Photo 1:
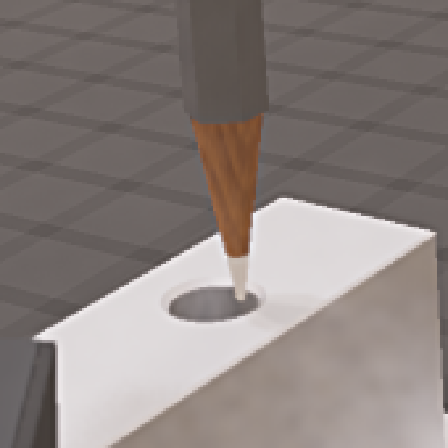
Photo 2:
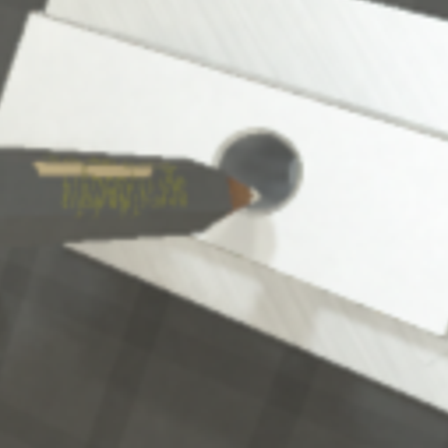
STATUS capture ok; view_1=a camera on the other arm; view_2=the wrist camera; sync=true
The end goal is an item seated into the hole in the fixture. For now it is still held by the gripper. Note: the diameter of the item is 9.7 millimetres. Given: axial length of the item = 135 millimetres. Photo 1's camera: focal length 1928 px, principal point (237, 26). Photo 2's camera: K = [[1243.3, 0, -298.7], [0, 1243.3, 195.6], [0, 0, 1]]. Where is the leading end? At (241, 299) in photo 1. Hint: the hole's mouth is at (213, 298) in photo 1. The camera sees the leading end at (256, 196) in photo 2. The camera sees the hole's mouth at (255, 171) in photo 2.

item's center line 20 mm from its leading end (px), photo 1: (228, 137)
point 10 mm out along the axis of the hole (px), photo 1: (206, 219)
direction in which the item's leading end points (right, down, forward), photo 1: [0.07, 0.95, 0.29]
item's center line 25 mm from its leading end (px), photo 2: (190, 196)
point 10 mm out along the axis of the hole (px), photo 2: (230, 170)
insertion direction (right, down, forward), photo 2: [0.66, 0.00, 0.75]
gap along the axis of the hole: 0.2 mm
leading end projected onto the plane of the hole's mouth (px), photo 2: (256, 196)
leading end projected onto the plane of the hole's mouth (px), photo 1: (241, 300)
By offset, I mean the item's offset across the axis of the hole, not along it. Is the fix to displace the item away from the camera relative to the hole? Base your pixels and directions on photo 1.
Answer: Yes
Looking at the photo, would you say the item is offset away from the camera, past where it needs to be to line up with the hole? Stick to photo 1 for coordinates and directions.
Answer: No
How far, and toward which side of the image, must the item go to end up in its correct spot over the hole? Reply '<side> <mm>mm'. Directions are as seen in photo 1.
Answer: left 3.2mm
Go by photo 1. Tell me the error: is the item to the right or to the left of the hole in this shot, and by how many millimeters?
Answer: To the right, 3.2 millimeters
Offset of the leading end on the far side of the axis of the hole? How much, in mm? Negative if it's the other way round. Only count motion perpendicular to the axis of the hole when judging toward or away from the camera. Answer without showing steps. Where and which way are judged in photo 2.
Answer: -0.2
